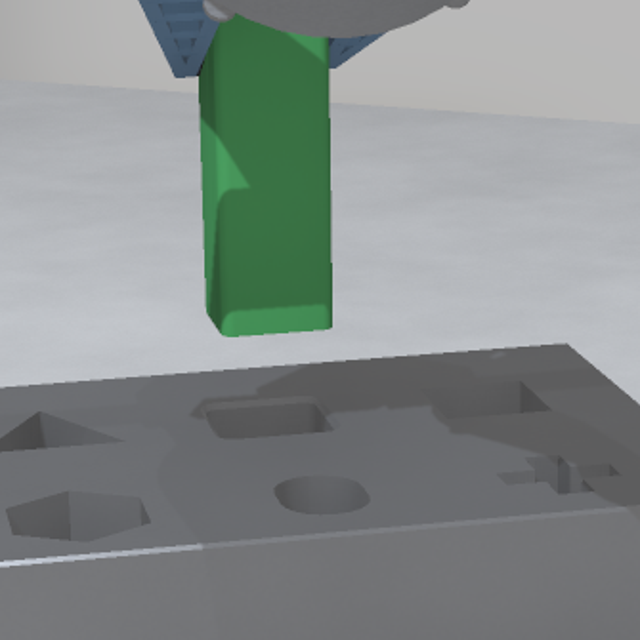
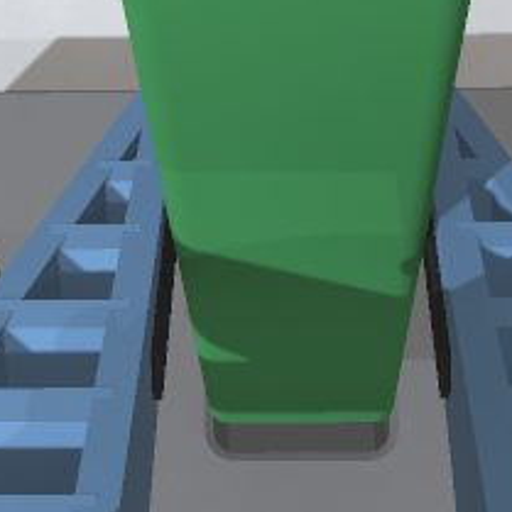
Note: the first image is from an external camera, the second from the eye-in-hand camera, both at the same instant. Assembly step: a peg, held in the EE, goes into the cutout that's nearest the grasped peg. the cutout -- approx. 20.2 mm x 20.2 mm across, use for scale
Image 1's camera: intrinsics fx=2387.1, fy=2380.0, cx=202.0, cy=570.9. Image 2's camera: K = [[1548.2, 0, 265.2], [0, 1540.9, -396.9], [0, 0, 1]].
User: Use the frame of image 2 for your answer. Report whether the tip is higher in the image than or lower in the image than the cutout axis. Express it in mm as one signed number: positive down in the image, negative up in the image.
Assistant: 1.1
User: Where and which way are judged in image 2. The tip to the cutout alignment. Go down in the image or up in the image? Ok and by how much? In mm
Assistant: Up, 1.1 mm
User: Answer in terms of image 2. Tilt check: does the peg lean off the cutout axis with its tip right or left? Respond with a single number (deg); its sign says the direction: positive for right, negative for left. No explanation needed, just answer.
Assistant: 0
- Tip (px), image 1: (268, 319)
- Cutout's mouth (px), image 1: (269, 417)
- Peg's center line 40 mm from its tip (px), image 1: (263, 88)
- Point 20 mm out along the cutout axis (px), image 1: (266, 307)
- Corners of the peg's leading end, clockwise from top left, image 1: (204, 309), (311, 301), (335, 329), (223, 337)
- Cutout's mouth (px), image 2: (300, 354)
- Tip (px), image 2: (300, 322)
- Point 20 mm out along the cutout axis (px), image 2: (299, 307)
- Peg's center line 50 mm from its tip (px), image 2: (298, 159)
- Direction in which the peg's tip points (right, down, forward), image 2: [0.02, 0.63, 0.77]
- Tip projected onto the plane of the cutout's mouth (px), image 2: (300, 364)
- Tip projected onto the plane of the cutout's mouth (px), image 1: (270, 418)
